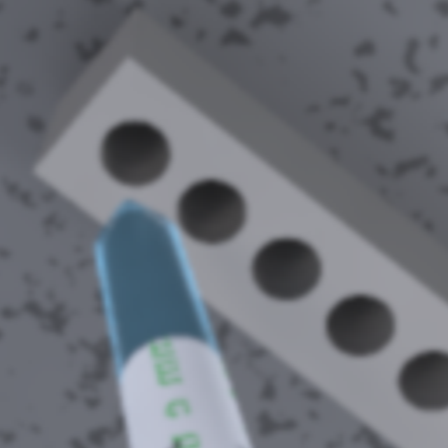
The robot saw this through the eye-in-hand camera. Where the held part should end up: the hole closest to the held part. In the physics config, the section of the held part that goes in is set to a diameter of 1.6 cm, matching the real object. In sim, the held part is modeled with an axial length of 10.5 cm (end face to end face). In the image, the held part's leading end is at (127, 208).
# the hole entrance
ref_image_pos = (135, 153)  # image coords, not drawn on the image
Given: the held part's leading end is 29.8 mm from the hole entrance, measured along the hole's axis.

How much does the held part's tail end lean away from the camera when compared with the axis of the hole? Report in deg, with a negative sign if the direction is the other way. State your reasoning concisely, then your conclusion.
Tip at (127, 208)
50 mm back along its center line: (170, 372)
If it were straight, that would be at (111, 351)
The difference has a component of 16.6 px away from the camera
At about 5.75 px/mm, that's 16.6 / 5.75 = 2.9 mm
Its tail end leans asin(2.9 / 50) = 3° that way, so its tip points towards the camera
Answer: 3
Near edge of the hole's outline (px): (139, 120)
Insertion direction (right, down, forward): [0.08, -0.23, 0.97]
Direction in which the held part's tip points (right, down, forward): [-0.10, -0.30, 0.95]
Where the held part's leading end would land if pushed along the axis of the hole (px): (134, 152)
